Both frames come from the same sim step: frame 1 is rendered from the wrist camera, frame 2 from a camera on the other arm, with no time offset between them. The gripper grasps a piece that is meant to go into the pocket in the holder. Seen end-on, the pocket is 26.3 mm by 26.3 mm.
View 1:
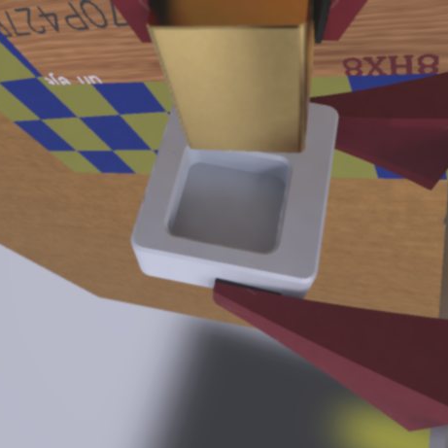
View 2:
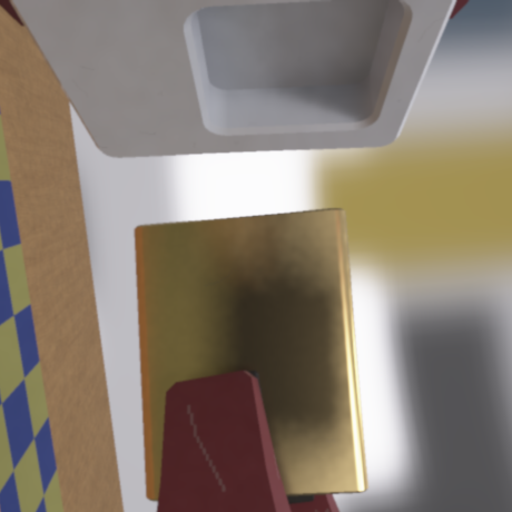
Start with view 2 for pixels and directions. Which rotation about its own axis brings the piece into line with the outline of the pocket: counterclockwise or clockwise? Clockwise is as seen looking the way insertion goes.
Clockwise

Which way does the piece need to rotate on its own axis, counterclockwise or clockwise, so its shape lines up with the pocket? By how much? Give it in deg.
Clockwise, 3.4°

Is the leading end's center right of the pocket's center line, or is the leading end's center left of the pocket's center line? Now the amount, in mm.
Left, 7.0 mm

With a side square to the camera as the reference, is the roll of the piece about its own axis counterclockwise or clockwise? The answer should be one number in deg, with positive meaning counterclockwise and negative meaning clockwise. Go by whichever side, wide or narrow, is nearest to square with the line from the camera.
4.7

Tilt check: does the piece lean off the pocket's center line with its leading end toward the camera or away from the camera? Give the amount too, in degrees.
Toward, 9.1°

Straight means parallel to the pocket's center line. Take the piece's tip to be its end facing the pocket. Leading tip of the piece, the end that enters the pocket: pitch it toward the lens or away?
Away

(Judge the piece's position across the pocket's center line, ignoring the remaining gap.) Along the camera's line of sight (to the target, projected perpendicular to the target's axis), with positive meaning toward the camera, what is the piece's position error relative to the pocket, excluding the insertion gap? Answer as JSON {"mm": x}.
{"mm": 2.4}

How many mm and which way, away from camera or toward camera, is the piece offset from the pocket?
2.4 mm toward the camera.

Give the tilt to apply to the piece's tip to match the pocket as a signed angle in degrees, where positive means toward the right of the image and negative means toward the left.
+1.9°

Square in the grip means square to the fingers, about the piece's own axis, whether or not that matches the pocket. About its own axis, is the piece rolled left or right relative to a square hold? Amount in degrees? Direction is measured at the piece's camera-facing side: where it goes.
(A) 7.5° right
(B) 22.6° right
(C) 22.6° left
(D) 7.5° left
A
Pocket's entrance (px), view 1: (230,194)
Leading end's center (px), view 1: (251,104)
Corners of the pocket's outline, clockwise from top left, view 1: (190,142), (291,160), (274,253), (164,231)
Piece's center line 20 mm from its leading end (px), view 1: (240,21)
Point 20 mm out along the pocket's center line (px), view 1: (233,144)
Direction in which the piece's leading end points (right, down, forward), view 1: [0.13, 0.39, 0.91]
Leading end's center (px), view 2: (246,237)
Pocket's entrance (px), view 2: (293,79)
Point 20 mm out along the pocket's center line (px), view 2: (300,209)
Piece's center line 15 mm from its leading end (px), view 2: (254,356)
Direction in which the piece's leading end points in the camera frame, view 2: [-0.06, -0.99, 0.10]
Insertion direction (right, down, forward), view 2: [-0.02, -0.97, 0.25]
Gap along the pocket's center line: 24.5 mm
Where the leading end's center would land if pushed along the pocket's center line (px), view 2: (243,70)
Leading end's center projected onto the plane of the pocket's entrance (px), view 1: (244,172)

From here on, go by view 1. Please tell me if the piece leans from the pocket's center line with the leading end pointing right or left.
Right

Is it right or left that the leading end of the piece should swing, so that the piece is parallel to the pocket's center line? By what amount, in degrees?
Left, 9.3°
